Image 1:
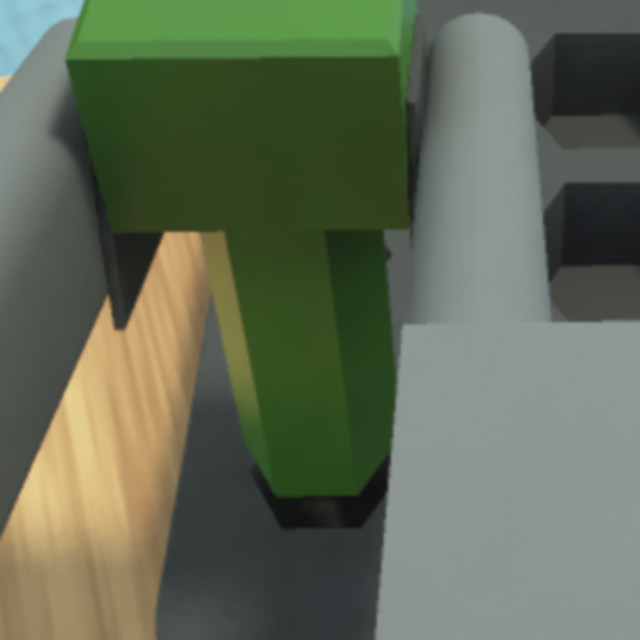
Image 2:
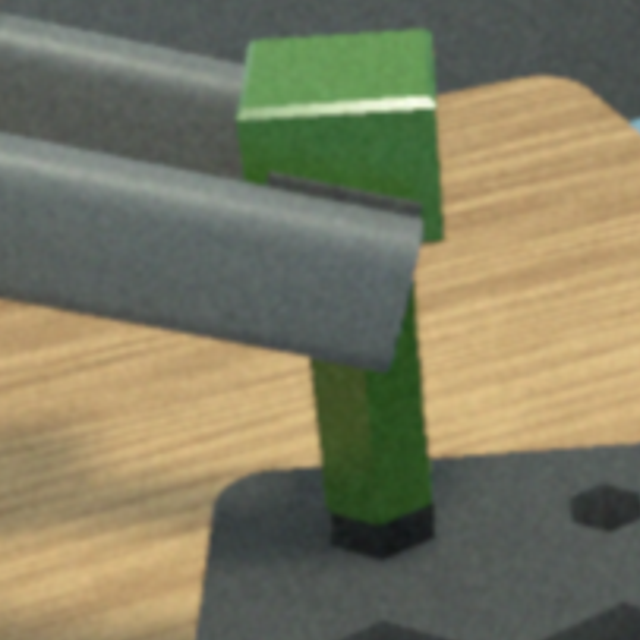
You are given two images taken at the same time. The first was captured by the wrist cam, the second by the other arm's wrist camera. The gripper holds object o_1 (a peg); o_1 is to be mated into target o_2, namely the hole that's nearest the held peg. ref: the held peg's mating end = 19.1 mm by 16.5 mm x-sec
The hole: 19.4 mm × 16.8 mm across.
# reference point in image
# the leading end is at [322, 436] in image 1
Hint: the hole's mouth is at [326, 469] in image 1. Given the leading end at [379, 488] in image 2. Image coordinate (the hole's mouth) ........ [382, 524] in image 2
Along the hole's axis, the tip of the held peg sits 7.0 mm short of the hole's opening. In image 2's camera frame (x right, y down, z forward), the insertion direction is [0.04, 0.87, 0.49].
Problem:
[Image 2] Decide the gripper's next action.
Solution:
It's lined up and straight, so push it straight in.
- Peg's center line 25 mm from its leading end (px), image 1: [302, 302]
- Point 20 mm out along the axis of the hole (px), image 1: [312, 370]
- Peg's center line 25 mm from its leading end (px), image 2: [365, 354]
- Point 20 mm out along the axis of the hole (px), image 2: [372, 420]
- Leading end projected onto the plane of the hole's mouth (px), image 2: [382, 524]
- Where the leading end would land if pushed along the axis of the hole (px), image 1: [327, 469]
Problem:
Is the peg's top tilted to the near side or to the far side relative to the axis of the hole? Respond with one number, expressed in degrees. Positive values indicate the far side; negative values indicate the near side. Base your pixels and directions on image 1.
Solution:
0
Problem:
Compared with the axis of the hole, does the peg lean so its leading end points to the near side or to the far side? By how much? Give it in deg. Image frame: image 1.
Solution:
0°
